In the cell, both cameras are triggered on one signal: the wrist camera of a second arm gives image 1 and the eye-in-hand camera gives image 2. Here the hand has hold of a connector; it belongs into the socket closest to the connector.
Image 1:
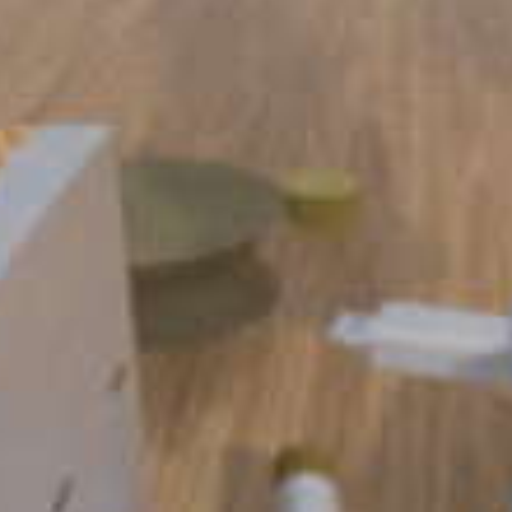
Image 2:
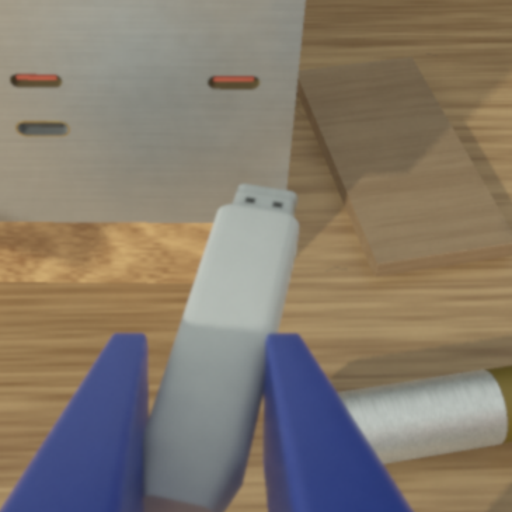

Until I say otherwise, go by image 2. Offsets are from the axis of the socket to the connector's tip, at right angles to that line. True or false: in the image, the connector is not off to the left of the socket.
True
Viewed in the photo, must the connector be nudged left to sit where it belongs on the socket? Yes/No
Yes
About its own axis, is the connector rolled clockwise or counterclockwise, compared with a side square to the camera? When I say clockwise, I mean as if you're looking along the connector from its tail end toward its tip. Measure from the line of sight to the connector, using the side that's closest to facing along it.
counterclockwise
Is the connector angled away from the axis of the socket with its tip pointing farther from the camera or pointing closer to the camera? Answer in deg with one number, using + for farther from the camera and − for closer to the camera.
5
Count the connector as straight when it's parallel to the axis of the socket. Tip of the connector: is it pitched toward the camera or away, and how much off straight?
Away, 5°
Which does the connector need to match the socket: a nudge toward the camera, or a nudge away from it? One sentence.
It needs a nudge away from the camera.
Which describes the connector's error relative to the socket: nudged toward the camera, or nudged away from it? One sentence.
It's nudged toward the camera.
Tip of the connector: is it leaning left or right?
Right.
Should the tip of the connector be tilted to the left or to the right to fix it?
The tip should be tilted to the left.
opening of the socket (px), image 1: (119,378)
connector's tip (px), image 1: (336,328)
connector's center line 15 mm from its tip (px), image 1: (428,340)
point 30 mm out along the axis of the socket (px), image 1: (303,388)
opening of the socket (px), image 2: (233,82)
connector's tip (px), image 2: (268,193)
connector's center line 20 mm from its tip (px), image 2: (237,302)
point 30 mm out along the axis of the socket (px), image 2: (238,214)
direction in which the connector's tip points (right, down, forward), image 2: [0.23, -0.64, 0.73]
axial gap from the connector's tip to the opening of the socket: 34.8 mm
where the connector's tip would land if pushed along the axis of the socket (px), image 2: (258,37)
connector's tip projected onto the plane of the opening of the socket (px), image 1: (119,317)
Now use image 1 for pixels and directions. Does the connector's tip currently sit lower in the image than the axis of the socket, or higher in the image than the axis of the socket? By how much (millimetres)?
9.9 mm higher
